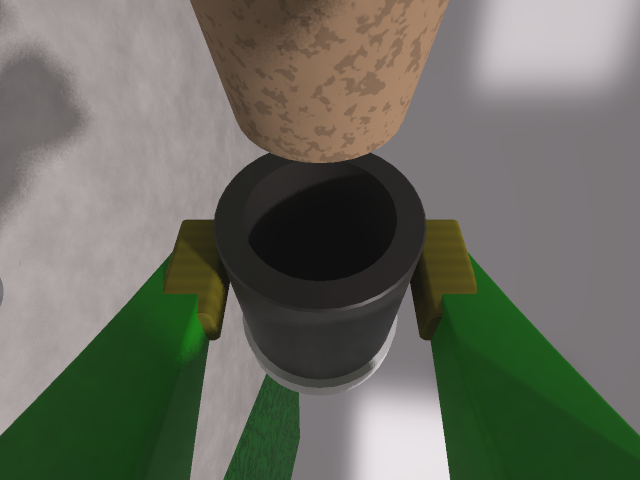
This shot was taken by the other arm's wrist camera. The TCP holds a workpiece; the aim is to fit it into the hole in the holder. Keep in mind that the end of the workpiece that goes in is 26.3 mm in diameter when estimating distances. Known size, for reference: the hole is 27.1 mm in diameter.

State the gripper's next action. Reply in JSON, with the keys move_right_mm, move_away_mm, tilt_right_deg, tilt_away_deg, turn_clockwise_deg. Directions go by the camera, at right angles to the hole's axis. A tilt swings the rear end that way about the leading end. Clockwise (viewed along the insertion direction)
{"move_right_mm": 0.0, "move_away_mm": 0.0, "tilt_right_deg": 0, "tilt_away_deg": 0, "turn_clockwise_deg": 0}

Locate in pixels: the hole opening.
x=320, y=213

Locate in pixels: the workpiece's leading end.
x=319, y=101

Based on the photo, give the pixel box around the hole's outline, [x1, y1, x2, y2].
[243, 159, 396, 280]

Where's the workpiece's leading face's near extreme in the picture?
x=319, y=162

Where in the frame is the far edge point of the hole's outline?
x=319, y=158

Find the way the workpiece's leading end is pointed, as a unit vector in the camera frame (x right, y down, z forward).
[0.00, 0.56, 0.83]

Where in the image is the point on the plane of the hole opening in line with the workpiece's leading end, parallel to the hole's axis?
x=319, y=213

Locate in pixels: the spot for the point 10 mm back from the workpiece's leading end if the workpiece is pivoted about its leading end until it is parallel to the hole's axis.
x=319, y=21

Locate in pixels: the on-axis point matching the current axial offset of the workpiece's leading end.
x=320, y=101

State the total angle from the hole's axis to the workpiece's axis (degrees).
0°
